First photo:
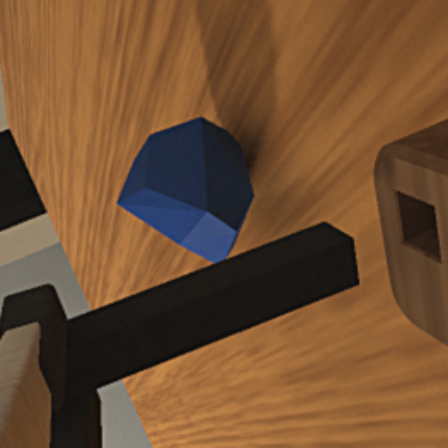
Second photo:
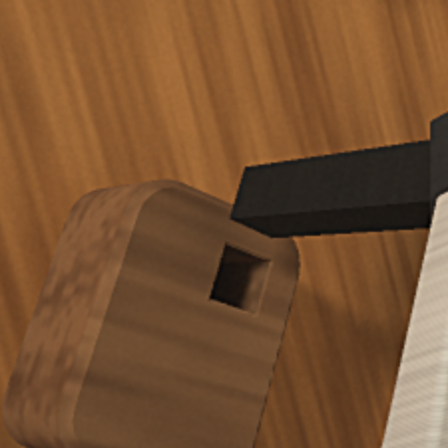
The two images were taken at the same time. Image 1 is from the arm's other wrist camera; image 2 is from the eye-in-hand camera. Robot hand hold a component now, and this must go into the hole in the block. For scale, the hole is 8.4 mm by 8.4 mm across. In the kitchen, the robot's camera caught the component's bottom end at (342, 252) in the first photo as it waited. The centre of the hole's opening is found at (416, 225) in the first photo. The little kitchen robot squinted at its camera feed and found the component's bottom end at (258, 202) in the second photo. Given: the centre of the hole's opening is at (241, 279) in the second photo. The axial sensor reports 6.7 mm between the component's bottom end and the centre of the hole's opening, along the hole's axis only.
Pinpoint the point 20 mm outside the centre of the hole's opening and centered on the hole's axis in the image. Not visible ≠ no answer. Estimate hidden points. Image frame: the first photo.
(291, 280)
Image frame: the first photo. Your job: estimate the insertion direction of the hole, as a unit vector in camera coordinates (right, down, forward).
[0.91, -0.38, 0.14]
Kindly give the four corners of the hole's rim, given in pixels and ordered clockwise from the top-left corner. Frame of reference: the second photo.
(226, 244), (271, 261), (256, 314), (210, 298)
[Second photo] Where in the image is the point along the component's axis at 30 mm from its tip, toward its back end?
(409, 187)
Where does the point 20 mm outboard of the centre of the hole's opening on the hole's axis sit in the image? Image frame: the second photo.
(327, 278)
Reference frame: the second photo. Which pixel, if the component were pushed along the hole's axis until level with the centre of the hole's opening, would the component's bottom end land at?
(232, 205)
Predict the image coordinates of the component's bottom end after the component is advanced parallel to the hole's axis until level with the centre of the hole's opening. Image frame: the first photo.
(379, 235)
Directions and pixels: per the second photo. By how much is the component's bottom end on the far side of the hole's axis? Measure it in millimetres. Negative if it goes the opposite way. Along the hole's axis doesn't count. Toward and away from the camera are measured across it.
-1.0
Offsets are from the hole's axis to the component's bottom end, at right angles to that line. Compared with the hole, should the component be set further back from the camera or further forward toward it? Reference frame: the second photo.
Further back
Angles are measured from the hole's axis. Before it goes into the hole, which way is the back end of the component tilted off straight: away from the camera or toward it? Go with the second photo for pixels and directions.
The back end is tilted 2° away from the camera.
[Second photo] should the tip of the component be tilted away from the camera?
yes
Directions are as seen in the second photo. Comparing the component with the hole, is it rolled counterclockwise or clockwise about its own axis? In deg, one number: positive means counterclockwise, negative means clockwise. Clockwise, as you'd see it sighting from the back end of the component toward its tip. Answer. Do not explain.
-1
